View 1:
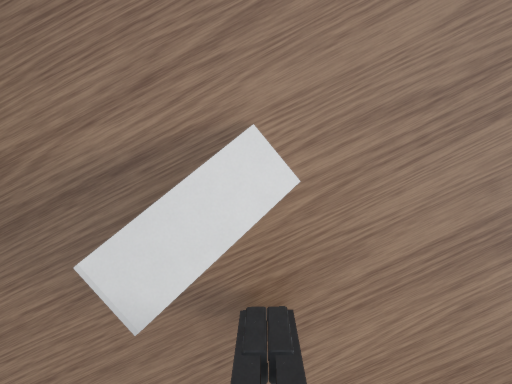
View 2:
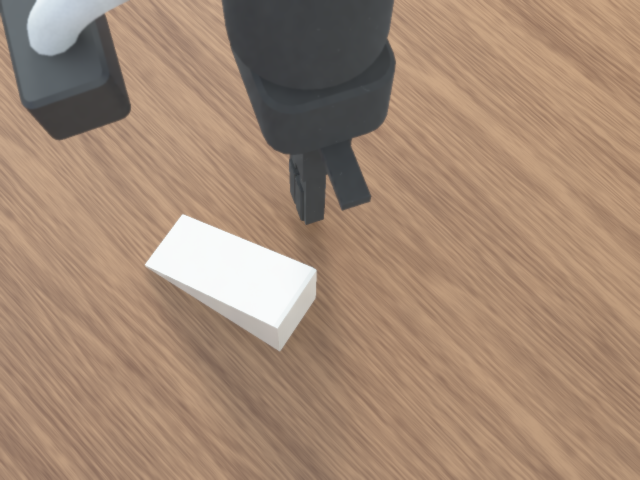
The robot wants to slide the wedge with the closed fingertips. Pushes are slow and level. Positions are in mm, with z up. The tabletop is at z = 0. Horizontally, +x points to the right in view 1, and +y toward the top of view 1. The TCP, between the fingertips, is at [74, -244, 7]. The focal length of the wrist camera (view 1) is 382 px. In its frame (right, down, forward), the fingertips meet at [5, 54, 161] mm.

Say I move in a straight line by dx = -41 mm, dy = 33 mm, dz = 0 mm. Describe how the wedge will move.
It slides, and turns clockwise by about 30° (seen from above).
